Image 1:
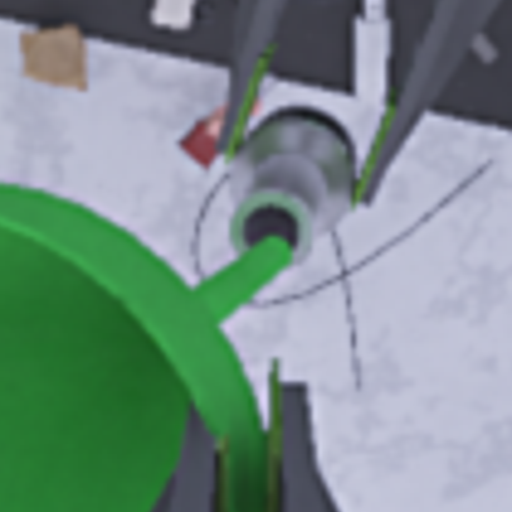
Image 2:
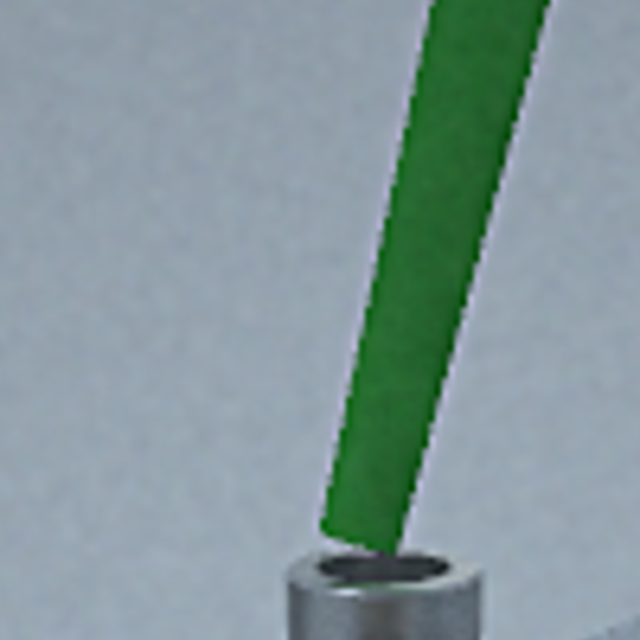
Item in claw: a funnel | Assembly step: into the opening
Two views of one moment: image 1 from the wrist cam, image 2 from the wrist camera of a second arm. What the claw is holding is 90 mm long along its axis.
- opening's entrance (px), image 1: [271, 232]
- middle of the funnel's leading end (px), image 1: [275, 254]
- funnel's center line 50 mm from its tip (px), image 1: [146, 350]
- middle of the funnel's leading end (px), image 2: [358, 540]
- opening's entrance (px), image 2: [384, 567]
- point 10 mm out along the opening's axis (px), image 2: [384, 437]
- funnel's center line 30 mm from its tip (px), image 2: [456, 138]
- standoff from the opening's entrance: 1.4 mm
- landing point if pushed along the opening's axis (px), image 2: [358, 557]
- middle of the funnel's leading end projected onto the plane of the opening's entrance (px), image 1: [275, 252]

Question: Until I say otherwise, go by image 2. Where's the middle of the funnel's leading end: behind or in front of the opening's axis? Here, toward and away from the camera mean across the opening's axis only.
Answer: behind

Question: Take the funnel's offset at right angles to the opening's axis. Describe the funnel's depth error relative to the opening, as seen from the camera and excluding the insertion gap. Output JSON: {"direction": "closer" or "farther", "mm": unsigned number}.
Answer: {"direction": "farther", "mm": 3.3}

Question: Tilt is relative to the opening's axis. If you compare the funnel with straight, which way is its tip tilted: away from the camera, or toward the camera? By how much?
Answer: Toward the camera, 4 degrees

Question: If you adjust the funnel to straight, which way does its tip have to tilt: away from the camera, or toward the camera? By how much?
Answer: Away from the camera, 4 degrees
